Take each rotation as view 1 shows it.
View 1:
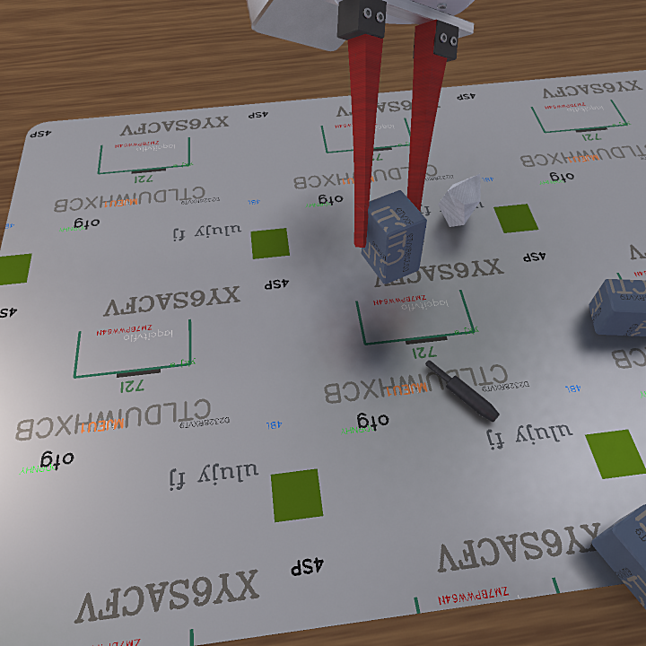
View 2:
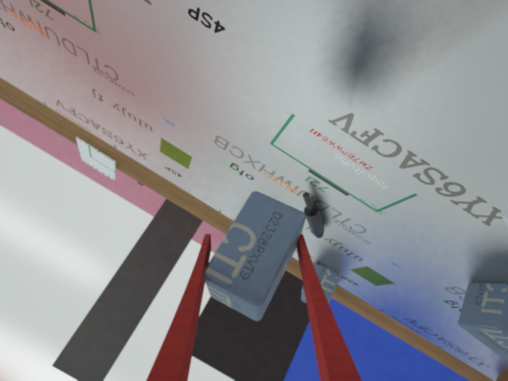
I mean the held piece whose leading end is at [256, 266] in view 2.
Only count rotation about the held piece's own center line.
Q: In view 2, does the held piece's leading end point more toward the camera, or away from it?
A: away
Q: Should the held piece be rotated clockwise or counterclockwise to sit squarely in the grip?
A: clockwise
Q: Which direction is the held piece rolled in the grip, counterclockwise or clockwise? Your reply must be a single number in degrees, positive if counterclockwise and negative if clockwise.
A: 28
